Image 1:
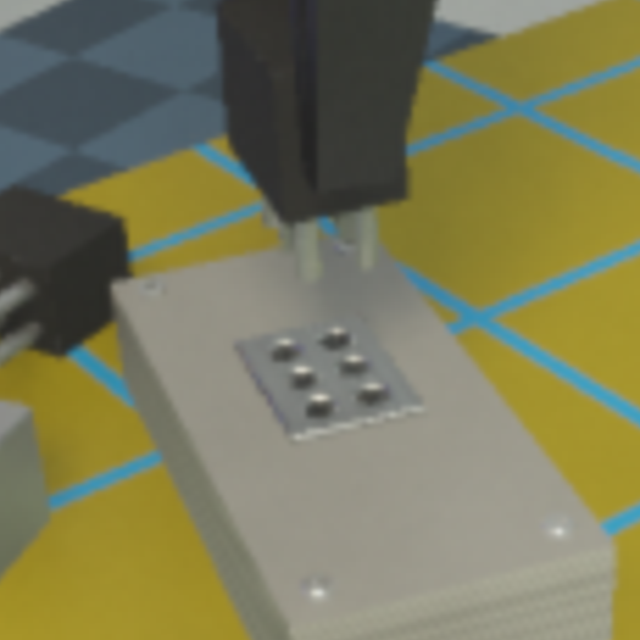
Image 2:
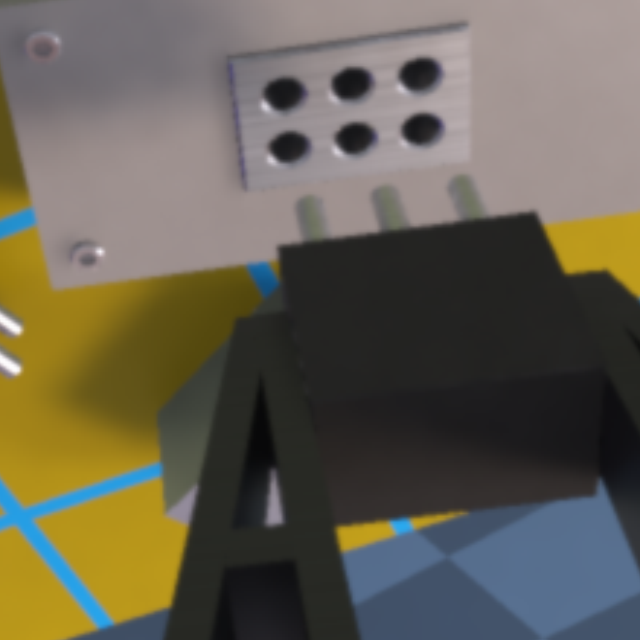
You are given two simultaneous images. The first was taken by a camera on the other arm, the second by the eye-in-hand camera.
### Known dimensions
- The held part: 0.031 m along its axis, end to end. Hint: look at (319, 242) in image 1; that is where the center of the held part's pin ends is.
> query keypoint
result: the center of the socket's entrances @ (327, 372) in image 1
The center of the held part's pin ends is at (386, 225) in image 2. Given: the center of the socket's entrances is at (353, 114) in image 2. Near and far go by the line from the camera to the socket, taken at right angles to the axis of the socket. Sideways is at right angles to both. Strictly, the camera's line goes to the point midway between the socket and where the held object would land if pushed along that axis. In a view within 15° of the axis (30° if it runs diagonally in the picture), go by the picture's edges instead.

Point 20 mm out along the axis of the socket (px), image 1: (320, 247)
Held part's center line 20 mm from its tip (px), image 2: (430, 362)
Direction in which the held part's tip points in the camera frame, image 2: [-0.02, -0.54, 0.84]
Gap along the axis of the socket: 20.6 mm
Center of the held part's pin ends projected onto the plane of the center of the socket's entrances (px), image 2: (351, 114)
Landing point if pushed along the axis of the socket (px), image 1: (327, 371)
